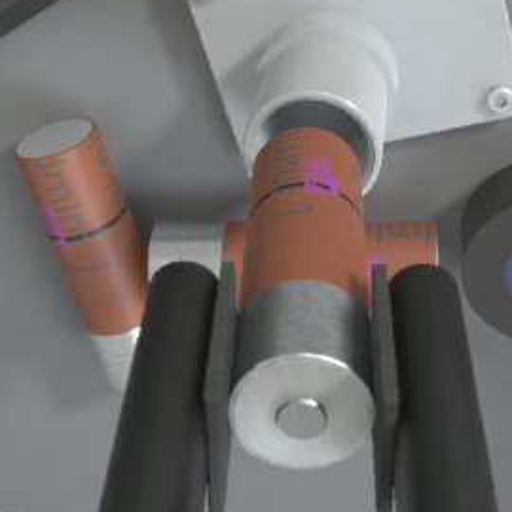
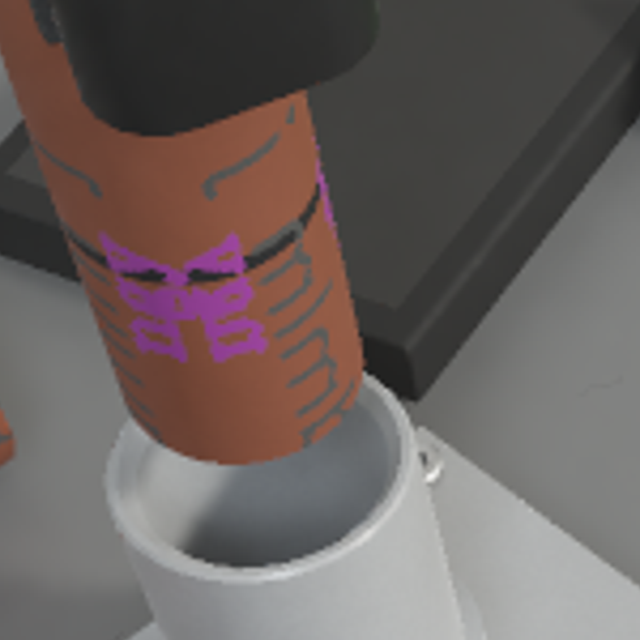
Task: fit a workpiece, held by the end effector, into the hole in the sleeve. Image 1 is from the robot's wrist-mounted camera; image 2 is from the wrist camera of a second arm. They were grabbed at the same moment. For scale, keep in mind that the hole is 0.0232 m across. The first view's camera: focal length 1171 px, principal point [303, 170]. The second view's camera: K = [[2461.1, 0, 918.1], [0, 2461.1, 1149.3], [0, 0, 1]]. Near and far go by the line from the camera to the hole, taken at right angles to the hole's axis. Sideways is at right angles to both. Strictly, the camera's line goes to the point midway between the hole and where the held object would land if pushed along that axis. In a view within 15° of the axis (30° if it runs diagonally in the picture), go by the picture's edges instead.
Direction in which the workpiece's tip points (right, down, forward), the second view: [-0.05, 0.41, 0.91]
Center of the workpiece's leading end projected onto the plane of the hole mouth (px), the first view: [311, 150]
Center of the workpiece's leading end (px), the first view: [306, 174]

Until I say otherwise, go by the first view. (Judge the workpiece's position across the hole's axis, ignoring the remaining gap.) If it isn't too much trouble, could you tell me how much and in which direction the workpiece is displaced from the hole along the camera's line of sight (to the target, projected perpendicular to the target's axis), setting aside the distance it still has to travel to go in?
1.1 mm toward the camera

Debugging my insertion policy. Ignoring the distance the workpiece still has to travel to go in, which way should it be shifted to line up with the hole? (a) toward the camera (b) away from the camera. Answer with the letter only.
b
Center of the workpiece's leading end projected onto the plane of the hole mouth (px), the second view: [270, 456]
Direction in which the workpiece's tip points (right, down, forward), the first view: [0.01, -0.48, 0.88]
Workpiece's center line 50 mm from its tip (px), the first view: [303, 329]
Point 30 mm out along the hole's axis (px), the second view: [169, 190]

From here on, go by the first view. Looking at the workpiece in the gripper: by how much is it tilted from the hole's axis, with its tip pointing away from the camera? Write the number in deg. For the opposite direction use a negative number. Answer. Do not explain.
+1
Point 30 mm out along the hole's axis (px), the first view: [294, 234]
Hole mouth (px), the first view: [311, 154]
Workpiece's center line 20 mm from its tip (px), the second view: [193, 198]

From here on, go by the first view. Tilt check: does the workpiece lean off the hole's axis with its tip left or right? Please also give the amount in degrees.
Left, 5°
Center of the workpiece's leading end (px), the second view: [243, 372]
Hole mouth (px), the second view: [259, 460]
